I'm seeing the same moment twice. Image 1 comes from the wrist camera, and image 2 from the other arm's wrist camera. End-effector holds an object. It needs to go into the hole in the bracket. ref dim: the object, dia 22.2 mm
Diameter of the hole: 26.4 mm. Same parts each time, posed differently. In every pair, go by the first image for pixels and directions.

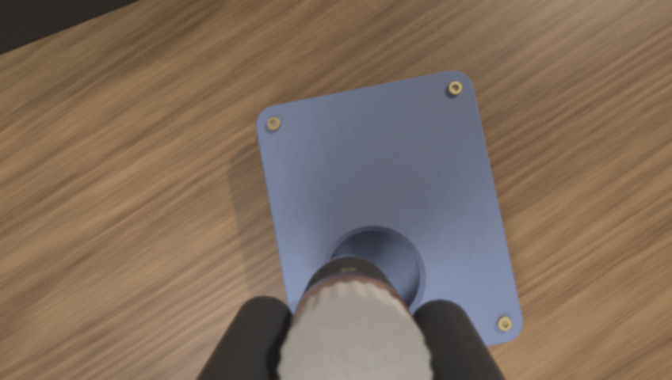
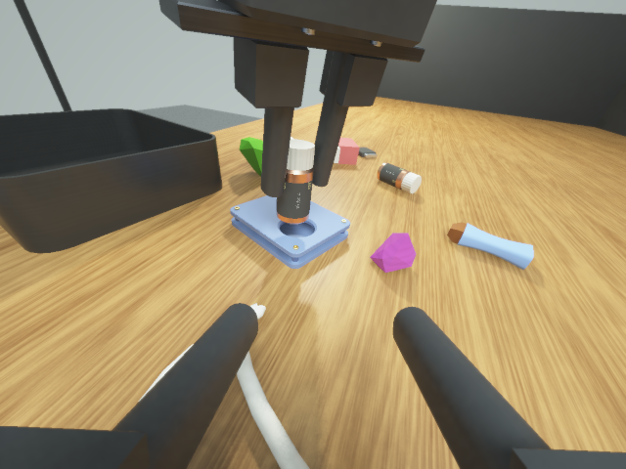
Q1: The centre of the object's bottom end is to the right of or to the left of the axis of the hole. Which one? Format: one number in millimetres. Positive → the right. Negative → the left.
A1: -7
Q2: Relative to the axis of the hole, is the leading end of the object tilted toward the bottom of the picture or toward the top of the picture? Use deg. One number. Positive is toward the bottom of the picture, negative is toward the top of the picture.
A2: 0.2
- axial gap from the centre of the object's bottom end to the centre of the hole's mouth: 11 mm

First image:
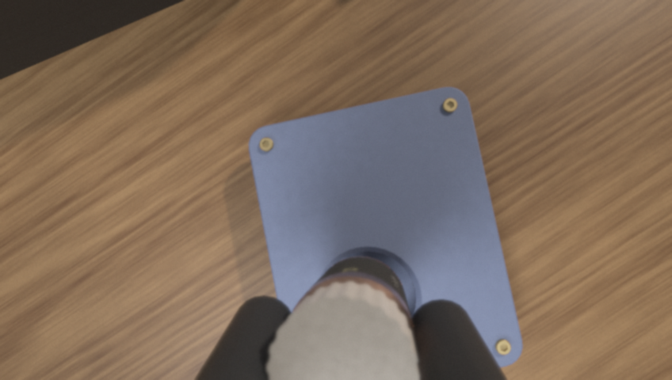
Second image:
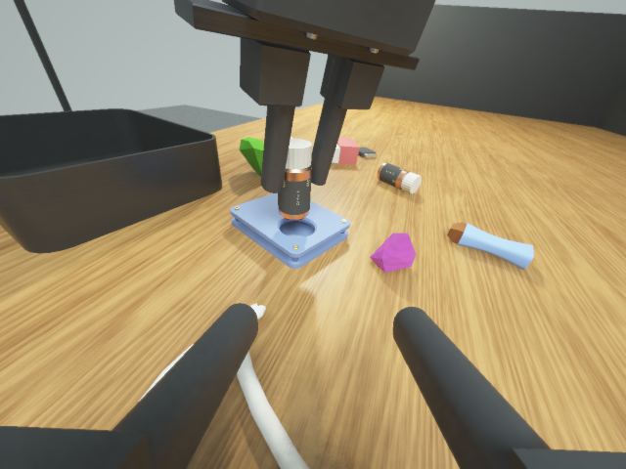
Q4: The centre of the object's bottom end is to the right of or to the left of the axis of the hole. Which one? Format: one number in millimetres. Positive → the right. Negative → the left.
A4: -2
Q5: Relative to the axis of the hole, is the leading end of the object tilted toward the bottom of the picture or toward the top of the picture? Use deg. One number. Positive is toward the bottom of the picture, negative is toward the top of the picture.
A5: 0.1
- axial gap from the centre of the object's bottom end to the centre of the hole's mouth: 10 mm

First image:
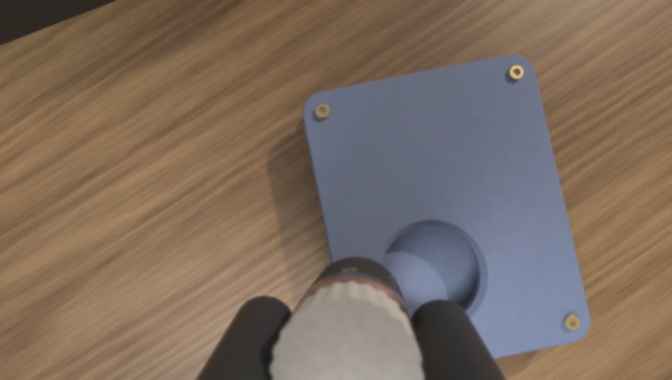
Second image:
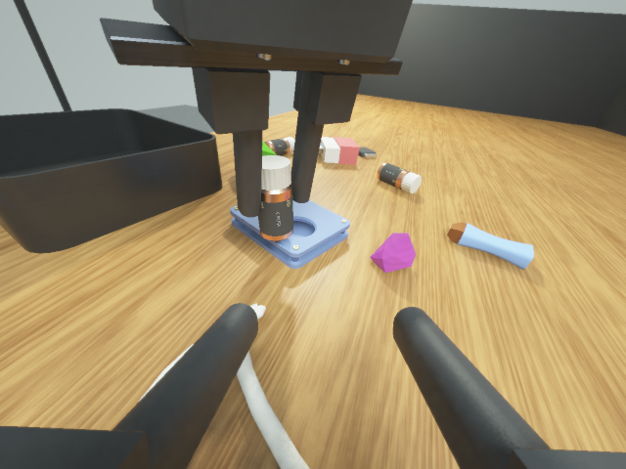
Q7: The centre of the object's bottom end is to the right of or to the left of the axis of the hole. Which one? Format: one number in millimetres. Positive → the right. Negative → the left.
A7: -20
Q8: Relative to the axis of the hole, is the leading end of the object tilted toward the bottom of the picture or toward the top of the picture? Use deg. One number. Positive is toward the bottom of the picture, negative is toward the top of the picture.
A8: 0.1
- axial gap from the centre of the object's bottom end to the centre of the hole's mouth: 3 mm

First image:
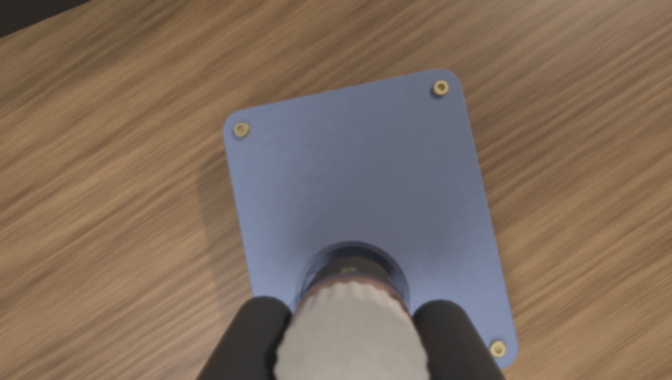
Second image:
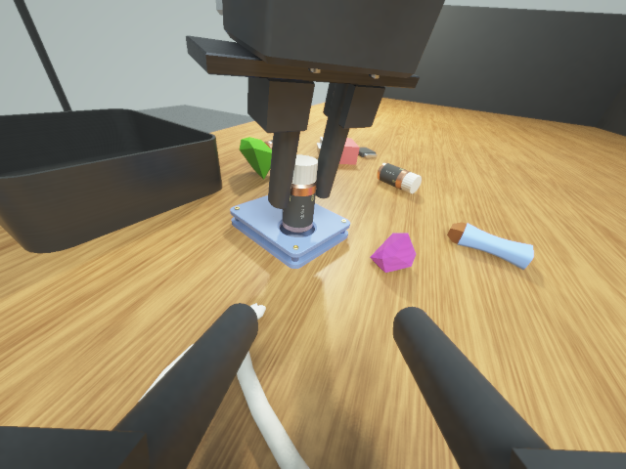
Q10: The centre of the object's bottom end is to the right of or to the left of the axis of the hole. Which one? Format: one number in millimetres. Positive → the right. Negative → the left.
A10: 0
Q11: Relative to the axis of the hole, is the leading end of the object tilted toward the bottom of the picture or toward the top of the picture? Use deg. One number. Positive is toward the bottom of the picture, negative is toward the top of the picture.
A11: 0.0
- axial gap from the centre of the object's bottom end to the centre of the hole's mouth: 0 mm

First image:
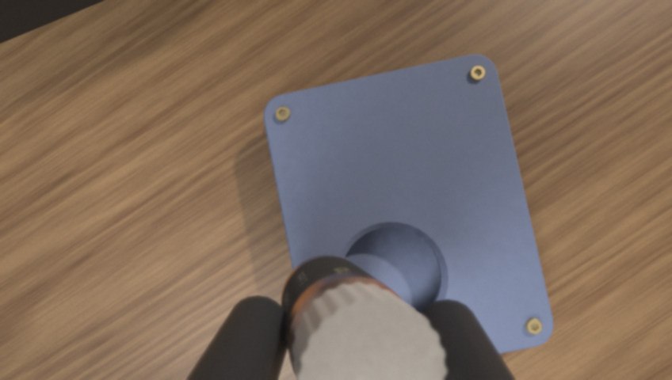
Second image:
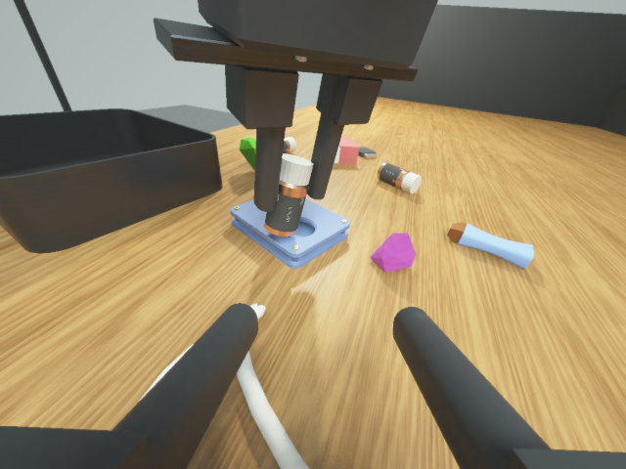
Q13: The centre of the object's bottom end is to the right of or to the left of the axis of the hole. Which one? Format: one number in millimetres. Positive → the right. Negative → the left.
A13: -17
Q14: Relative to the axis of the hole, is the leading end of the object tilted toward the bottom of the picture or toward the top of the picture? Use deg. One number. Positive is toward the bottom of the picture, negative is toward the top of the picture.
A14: -0.7
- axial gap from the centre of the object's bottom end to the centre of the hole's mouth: 4 mm

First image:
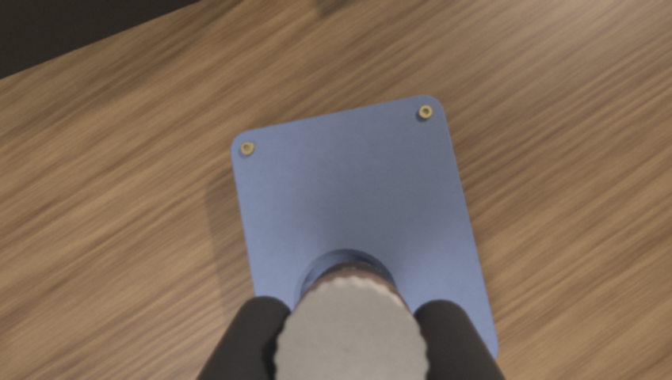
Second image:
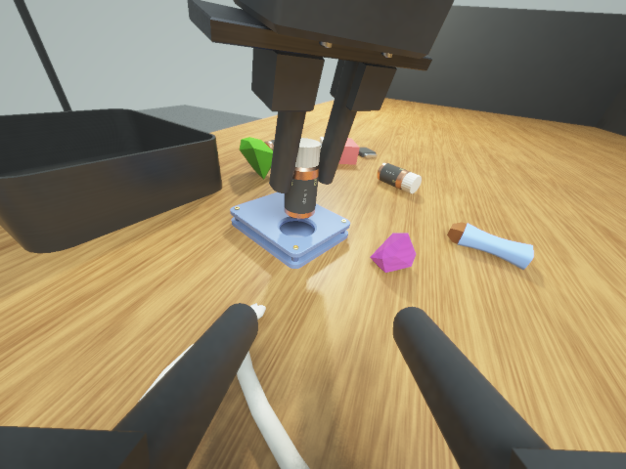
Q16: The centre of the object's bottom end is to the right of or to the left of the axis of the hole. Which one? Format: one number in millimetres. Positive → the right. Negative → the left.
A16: 2
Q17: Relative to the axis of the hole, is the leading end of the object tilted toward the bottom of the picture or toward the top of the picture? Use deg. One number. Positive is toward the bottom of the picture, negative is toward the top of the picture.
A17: 0.0
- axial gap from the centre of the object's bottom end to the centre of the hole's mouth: 10 mm
